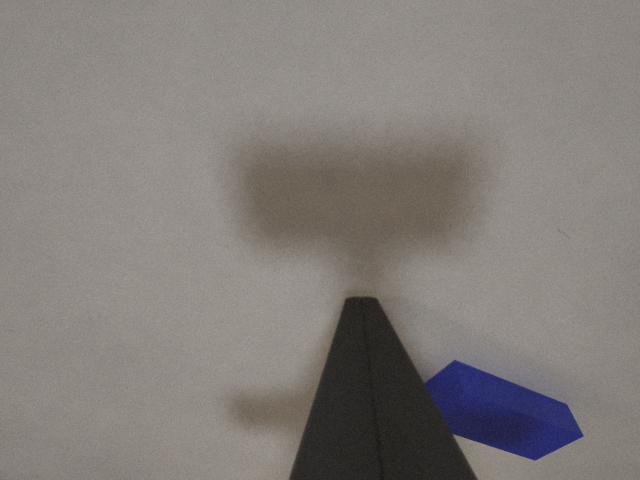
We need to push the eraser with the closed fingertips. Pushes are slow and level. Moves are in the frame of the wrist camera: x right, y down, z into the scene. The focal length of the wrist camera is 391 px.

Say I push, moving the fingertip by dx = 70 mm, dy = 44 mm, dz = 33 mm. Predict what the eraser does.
It slides along with almost no turn.
